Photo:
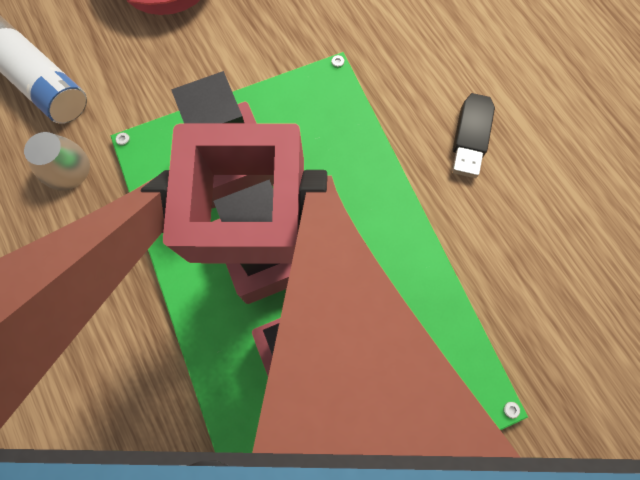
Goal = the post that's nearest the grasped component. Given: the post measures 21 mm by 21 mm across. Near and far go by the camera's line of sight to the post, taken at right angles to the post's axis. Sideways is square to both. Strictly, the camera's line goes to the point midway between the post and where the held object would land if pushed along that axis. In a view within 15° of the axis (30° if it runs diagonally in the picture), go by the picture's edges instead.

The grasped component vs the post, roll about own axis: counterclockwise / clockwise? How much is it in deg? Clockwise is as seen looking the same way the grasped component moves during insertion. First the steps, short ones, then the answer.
Across its leading end, its midline runs from [190, 208] to [303, 208]
Matched to the post, that would run from [193, 229] to [299, 187]
So it's rolled about 23° clockwise
So: 23 deg clockwise
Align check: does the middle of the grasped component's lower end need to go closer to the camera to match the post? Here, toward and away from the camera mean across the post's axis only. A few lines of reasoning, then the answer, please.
Leading end at [246, 208], post at [251, 216]
Gap along the axis ≈ 21.2 mm
Pushed straight on, it lands at [255, 229]
Its miss has a component of 14.3 px closer to the camera
Scale that way ≈ 2.73 px/mm
Offset = 14.3 / 2.73 = 5.2 mm
So: no
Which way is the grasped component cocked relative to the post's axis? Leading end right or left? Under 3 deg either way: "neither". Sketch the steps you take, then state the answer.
Leading end at [246, 208]
20 mm back along its center line: [233, 183]
If it were straight, that would be at [235, 181]
The difference has a component of 2.6 px left
At about 3.83 px/mm, that's 2.6 / 3.83 = 0.7 mm
Its tail end leans asin(0.7 / 20) = 2° that way, so its leading end points right
So: neither
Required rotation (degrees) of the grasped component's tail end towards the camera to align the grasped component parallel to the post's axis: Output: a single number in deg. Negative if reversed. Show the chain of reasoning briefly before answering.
If it were straight, the grasped component would be seen about 22° from end-on
It's seen about 21° from end-on
Its tail end leans 22 - 21 = 1° closer to the camera, so its leading end points farther from the camera
So: -1
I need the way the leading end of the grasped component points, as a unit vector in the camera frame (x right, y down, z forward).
[0.03, 0.25, 0.97]
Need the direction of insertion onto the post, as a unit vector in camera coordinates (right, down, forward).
[0.00, 0.28, 0.96]
